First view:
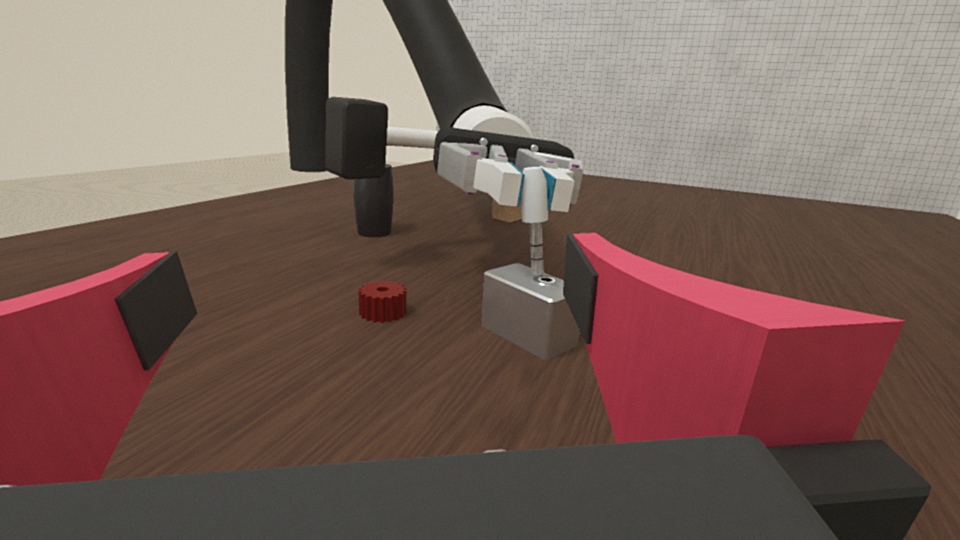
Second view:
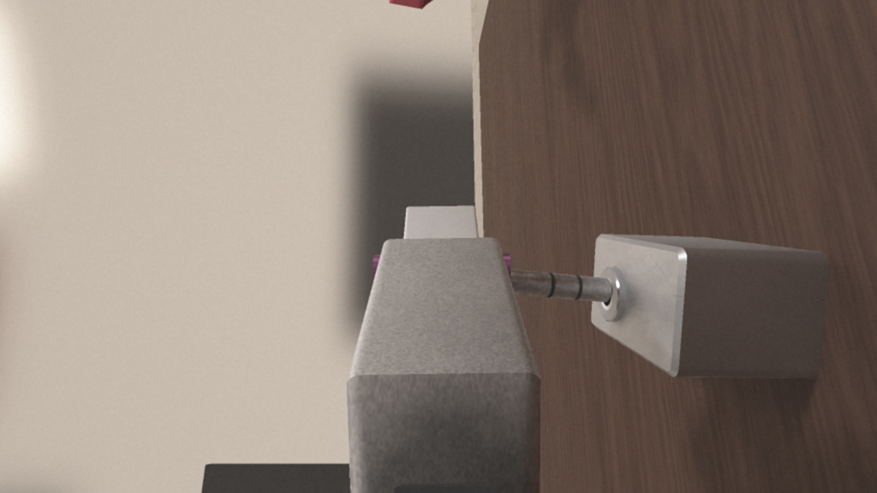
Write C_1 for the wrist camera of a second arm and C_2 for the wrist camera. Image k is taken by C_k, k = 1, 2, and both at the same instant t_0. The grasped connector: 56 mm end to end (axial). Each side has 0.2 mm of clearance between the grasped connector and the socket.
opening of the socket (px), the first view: x=546, y=279
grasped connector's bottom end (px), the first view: x=537, y=275
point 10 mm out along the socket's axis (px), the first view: x=548, y=261
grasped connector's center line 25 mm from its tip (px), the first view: x=535, y=229
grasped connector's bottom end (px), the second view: x=608, y=290
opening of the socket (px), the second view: x=606, y=294
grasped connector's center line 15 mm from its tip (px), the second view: x=555, y=285
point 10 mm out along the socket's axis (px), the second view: x=571, y=293
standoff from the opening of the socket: 1.5 mm
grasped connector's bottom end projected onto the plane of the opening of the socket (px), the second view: x=614, y=290
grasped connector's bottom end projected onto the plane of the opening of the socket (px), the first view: x=537, y=277

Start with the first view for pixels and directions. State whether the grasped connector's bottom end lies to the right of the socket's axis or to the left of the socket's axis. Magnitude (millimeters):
4.8 mm left

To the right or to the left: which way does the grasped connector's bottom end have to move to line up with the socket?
right

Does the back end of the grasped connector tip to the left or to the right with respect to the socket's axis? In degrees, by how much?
8° left

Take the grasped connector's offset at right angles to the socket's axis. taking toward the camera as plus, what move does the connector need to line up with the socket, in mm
+1.6 mm

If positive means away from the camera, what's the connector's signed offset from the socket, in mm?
+1.6 mm

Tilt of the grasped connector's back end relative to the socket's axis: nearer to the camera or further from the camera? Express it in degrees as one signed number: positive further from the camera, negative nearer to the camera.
1

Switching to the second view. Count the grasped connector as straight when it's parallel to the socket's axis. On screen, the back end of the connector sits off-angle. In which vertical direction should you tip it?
Down

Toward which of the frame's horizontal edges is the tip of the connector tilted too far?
Toward the bottom edge
